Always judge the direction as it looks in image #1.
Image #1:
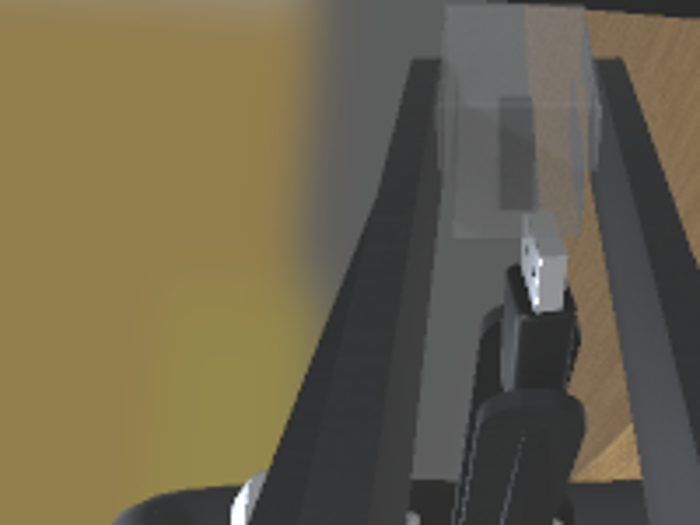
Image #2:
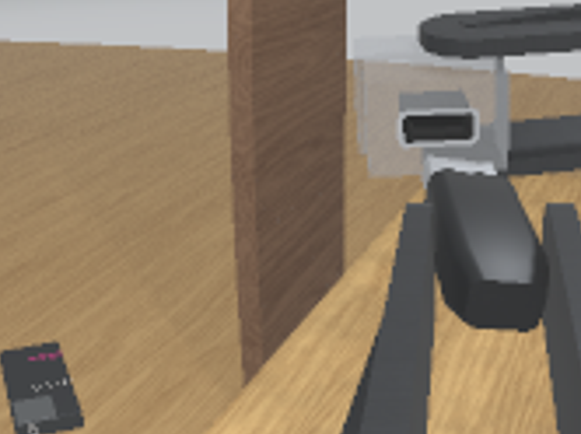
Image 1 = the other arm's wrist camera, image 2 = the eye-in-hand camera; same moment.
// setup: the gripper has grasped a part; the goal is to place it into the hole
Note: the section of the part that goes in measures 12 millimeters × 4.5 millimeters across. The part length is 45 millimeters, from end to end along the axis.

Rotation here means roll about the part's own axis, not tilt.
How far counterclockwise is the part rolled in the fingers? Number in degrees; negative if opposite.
+11
